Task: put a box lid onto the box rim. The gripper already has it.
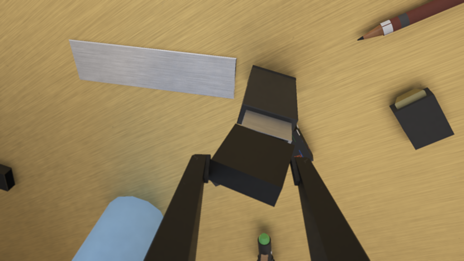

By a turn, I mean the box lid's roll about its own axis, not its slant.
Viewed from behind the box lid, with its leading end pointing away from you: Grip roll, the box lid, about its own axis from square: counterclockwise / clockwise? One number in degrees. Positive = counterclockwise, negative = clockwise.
-10
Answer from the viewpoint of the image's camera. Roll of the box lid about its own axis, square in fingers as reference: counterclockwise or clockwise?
clockwise
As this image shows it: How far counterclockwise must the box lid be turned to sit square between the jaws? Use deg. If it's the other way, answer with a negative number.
10
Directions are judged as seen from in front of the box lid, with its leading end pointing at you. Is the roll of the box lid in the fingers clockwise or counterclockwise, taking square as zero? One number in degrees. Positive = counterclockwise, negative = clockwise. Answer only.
10
